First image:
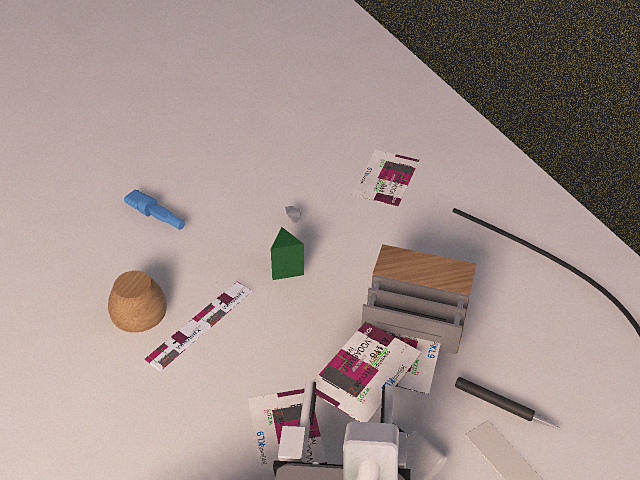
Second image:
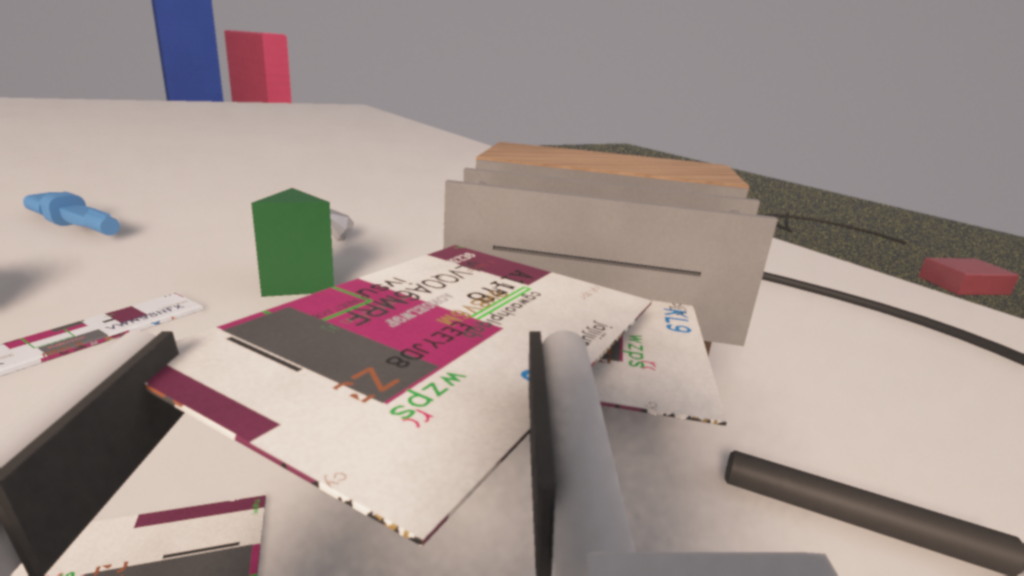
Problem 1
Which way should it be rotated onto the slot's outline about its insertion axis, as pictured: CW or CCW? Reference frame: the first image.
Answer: CCW
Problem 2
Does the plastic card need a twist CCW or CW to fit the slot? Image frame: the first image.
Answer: It needs a 2° twist CCW.
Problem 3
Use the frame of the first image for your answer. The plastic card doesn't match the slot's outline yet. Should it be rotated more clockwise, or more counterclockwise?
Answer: It should be rotated more counterclockwise.
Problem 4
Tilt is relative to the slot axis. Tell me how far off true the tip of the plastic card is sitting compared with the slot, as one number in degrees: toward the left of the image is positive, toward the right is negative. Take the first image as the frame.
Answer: -19°
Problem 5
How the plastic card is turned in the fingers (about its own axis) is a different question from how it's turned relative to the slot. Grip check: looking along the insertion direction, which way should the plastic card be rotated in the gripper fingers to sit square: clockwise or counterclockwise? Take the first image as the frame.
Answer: Counterclockwise
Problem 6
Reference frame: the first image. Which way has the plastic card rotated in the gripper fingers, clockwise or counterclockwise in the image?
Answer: Clockwise
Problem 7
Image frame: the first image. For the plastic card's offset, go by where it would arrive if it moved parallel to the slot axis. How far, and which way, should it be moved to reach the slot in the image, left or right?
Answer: 11 mm right
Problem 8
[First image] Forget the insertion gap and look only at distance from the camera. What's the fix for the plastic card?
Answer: Move it toward the camera.
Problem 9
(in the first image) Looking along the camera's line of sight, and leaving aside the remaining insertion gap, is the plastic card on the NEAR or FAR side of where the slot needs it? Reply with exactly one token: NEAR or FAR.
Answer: FAR
